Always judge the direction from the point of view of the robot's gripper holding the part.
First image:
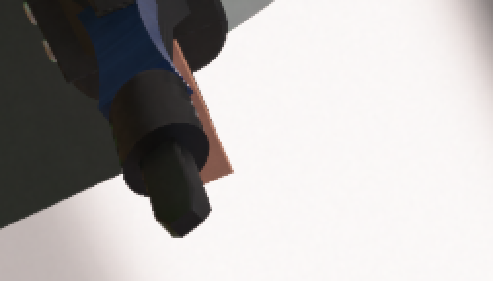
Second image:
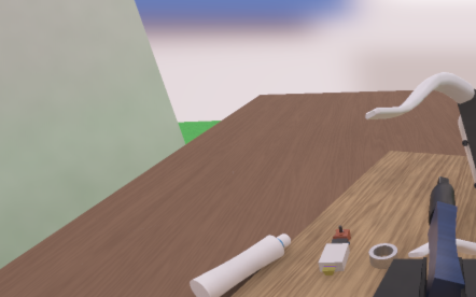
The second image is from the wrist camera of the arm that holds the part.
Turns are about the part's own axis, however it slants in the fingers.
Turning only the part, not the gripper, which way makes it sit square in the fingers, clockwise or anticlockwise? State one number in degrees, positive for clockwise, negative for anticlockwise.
-16
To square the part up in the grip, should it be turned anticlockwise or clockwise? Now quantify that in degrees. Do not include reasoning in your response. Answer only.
16 degrees anticlockwise
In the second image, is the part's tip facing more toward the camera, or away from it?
away
